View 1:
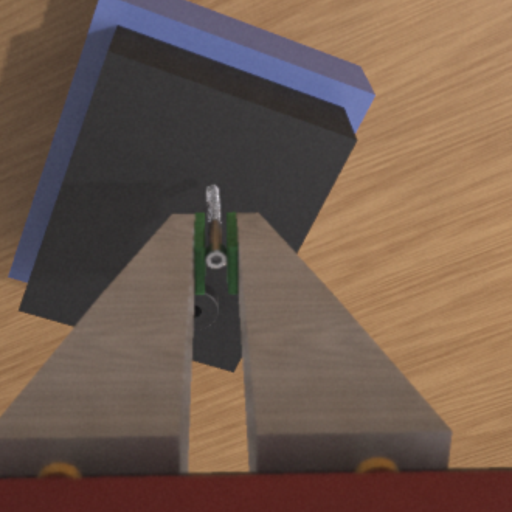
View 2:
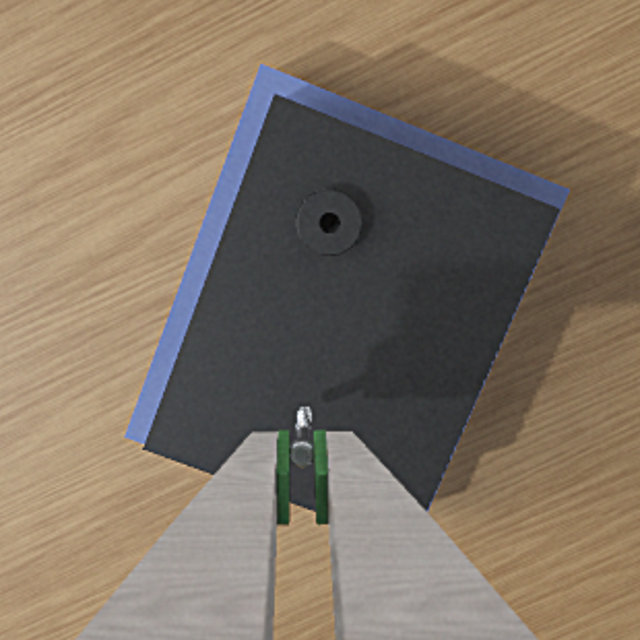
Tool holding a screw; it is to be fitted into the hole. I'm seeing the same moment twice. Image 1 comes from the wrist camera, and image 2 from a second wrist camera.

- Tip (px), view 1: (212, 189)
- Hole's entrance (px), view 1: (193, 311)
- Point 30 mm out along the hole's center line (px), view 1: (191, 398)
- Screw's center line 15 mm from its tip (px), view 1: (214, 225)
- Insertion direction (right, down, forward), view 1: [-0.01, -0.44, 0.90]
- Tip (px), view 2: (305, 413)
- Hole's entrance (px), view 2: (329, 223)
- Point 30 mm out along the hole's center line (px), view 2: (336, 234)
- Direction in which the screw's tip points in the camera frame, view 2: [0.02, -0.17, 0.98]
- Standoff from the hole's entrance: 2 mm
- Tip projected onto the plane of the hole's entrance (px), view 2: (304, 409)
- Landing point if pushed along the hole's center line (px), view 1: (212, 184)
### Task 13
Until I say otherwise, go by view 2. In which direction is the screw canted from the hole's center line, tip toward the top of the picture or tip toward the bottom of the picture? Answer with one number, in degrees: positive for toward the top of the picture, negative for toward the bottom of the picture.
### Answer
-1
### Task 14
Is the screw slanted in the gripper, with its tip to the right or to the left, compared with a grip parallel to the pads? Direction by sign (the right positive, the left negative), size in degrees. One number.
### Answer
+2
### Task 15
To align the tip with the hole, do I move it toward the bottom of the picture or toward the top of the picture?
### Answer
Up
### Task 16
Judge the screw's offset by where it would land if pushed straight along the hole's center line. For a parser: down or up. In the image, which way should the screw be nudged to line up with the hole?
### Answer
up
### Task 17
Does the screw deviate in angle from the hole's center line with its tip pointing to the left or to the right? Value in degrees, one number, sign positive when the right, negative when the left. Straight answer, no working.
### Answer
+2
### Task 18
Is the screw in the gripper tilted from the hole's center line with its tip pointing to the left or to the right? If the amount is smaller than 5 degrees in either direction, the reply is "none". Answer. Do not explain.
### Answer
none
